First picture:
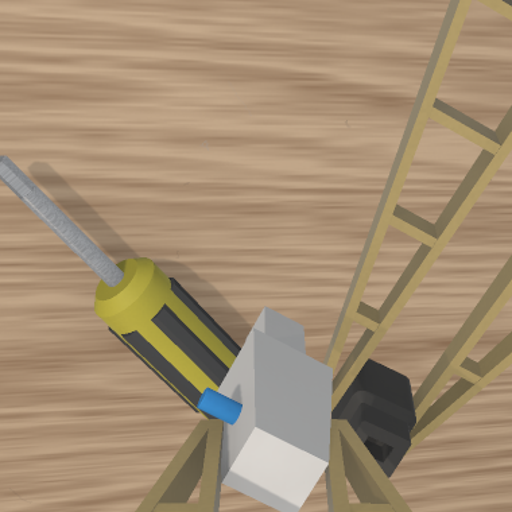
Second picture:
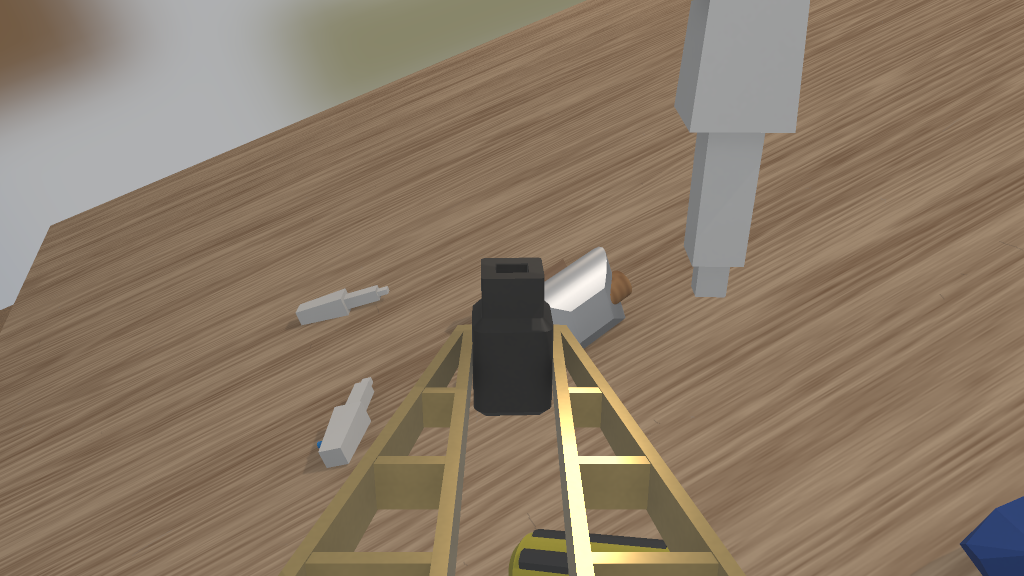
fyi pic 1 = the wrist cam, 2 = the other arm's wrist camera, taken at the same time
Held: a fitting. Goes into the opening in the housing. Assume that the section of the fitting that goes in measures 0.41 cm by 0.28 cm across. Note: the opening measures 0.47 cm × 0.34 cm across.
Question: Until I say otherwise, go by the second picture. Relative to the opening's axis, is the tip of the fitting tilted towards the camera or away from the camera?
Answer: Away

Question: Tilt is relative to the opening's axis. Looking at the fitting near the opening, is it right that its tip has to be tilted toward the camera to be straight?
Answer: Yes

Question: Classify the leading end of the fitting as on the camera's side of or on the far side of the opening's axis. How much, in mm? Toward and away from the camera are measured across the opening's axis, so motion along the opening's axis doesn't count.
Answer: 9.9 mm to the camera's side

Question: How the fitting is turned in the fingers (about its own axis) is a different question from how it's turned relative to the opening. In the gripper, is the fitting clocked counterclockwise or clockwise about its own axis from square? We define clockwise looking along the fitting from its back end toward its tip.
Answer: Clockwise

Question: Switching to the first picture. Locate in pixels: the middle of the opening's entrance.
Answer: (376, 449)

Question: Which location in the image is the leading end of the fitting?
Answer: (274, 320)

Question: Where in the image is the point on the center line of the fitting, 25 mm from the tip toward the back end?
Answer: (274, 381)

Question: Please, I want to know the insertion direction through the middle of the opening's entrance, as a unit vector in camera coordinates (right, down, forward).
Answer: [0.05, -0.45, 0.89]

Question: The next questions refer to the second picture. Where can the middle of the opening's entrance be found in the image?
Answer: (512, 267)

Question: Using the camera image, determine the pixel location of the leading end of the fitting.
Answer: (708, 292)

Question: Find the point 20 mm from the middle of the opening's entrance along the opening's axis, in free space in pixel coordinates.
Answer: (512, 138)

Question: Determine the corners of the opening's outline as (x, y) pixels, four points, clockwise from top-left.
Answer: (496, 263), (527, 263), (528, 272), (496, 272)

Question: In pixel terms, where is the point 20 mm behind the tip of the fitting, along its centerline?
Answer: (727, 152)

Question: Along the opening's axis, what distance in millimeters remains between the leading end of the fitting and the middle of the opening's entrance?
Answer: 2.1 mm

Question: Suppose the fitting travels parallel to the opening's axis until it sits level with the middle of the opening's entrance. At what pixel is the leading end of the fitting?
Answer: (706, 306)

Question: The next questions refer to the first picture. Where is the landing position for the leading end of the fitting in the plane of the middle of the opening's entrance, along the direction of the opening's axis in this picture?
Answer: (275, 315)

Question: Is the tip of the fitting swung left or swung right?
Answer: It's swung left.

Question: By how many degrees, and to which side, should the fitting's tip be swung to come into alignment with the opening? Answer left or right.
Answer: 2 degrees, right

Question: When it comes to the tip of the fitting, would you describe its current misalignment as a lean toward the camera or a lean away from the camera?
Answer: Away

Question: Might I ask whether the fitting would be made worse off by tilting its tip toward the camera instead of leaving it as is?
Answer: No
